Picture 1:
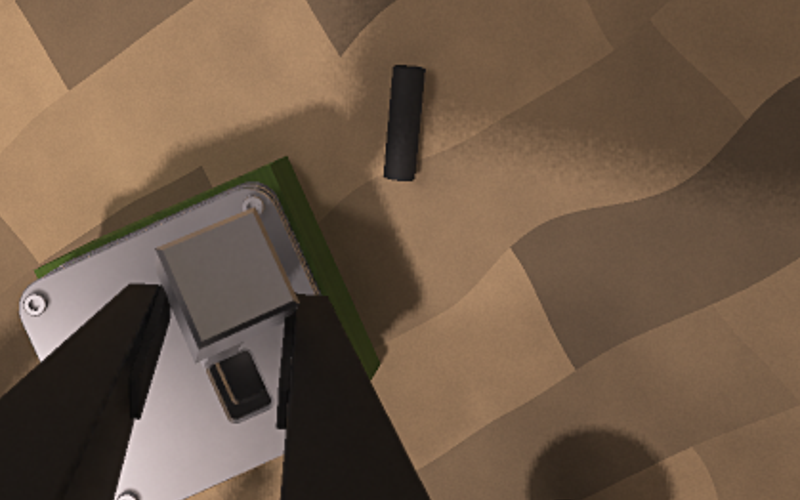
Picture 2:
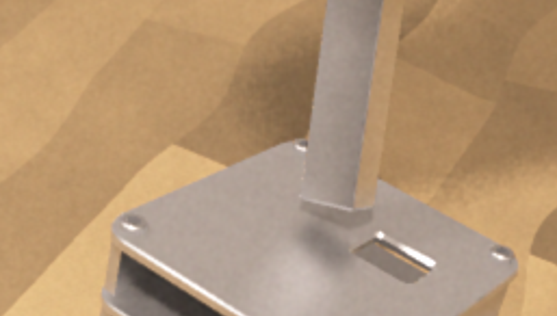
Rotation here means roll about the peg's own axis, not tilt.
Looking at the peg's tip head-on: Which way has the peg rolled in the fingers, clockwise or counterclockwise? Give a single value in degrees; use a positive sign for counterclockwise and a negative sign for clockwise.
-29
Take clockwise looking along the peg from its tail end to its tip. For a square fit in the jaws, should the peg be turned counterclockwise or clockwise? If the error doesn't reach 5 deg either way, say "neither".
clockwise
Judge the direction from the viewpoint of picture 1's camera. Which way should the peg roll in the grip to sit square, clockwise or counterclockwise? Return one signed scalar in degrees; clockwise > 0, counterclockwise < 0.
29
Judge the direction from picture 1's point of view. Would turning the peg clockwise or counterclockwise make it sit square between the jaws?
clockwise
